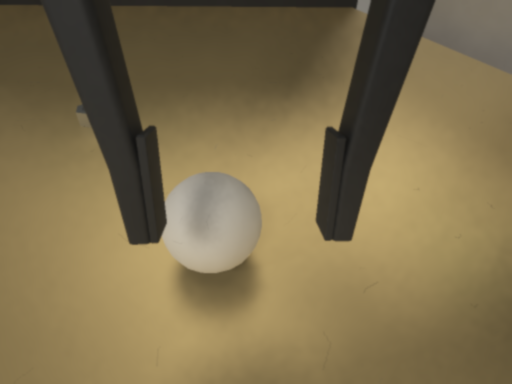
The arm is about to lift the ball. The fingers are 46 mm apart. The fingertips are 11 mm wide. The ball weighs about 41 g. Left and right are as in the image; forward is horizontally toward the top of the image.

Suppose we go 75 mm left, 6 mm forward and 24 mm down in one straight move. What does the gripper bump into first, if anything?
Nothing
